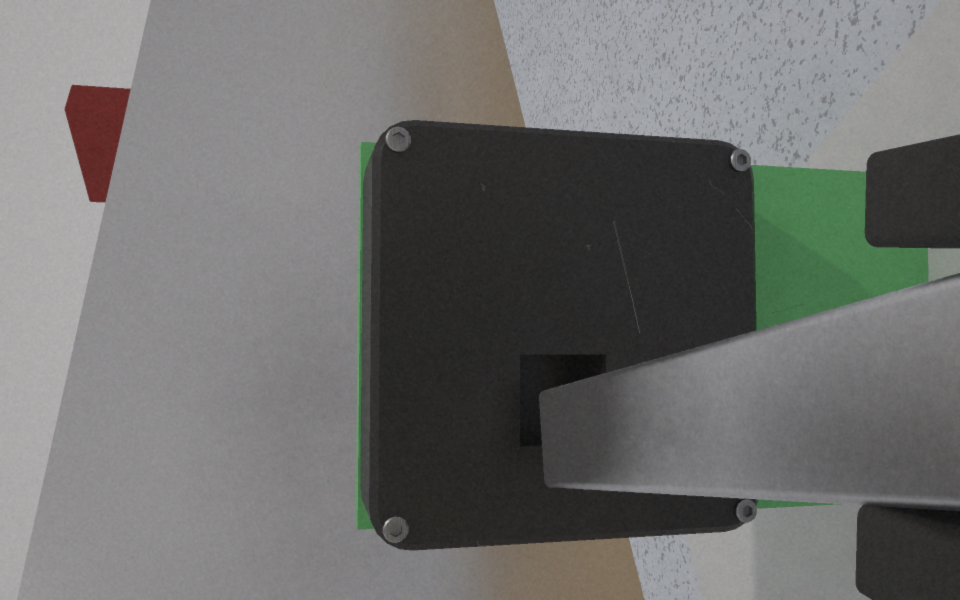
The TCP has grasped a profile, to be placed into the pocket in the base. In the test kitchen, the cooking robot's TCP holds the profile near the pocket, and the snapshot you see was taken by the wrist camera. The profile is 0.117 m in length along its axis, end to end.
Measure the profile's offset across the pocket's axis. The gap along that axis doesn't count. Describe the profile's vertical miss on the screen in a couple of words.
Too far down
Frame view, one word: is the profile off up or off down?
down
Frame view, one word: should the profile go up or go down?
up
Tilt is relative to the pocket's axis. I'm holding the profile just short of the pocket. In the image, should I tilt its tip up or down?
Up
